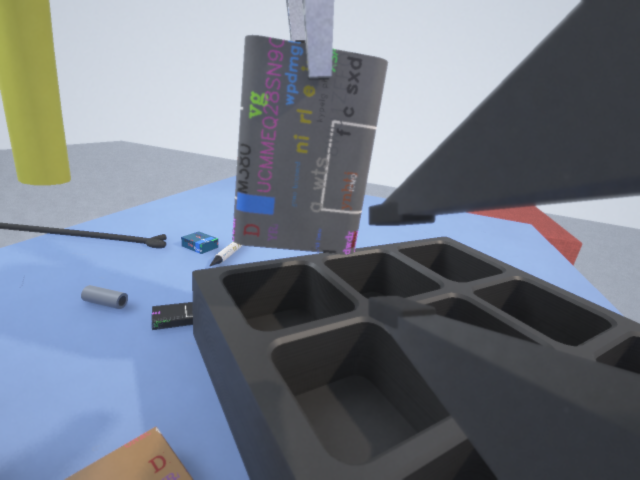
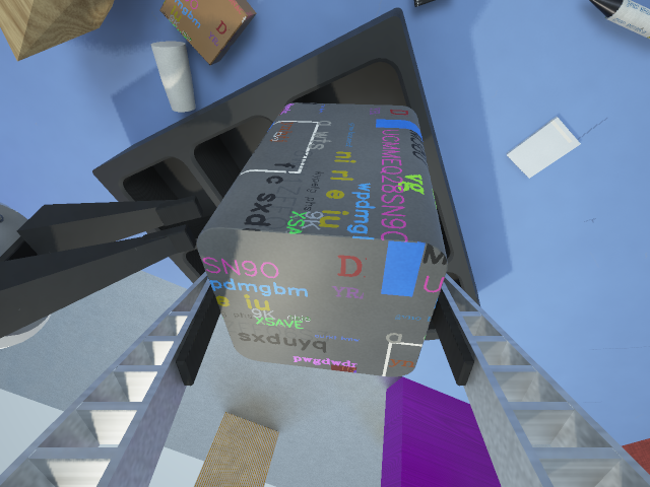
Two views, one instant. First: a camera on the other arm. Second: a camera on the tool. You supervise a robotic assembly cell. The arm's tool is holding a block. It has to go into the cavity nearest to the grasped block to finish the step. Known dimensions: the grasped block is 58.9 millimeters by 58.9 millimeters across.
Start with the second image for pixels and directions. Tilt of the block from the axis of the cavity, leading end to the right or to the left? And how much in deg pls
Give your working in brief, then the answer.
Leading end at (345, 168)
50 mm back along its center line: (333, 237)
If it were straight, that would be at (324, 233)
The difference has a component of 9.7 px to the right
At about 2.83 px/mm, that's 9.7 / 2.83 = 3.4 mm
Its rear end leans asin(3.4 / 50) = 4° that way, so its leading end points to the left
So: 4° left

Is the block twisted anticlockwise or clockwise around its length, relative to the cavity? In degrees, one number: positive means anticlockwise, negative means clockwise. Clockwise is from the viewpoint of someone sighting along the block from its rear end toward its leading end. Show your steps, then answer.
Across its leading end, its midline runs from (284, 165) to (410, 172)
Matched to the cavity, that would run from (292, 188) to (408, 146)
So it's rolled about 24° clockwise
So: -24

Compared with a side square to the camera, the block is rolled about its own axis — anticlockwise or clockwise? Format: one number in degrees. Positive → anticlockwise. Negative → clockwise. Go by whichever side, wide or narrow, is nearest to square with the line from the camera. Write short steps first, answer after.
Across its leading end, its midline runs from (284, 165) to (410, 172)
Square to the camera, that would run from (284, 158) to (408, 179)
So it's rolled about 8° anticlockwise
So: +8

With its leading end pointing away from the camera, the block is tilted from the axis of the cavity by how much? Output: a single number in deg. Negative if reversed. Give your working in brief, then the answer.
Leading end at (345, 168)
50 mm back along its center line: (333, 237)
If it were straight, that would be at (324, 233)
The difference has a component of 1.1 px further from the camera
At about 2.18 px/mm, that's 1.1 / 2.18 = 0.5 mm
Its rear end leans asin(0.5 / 50) = 1° that way, so its leading end points nearer to the camera
So: -1
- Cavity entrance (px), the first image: (287, 289)
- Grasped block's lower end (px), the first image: (292, 231)
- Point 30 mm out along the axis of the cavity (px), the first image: (291, 240)
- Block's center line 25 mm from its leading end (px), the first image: (298, 185)
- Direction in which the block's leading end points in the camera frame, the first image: [-0.14, 0.94, 0.30]
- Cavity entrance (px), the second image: (354, 139)
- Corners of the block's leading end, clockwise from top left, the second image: (277, 101), (421, 105), (401, 222), (289, 215)
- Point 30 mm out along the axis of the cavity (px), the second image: (346, 163)
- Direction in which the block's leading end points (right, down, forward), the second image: [0.13, -0.66, 0.74]
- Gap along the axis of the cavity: 35.1 mm
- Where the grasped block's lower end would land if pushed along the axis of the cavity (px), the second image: (355, 139)
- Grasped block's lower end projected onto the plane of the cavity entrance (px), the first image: (287, 288)

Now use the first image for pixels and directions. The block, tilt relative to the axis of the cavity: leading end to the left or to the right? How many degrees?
1° left
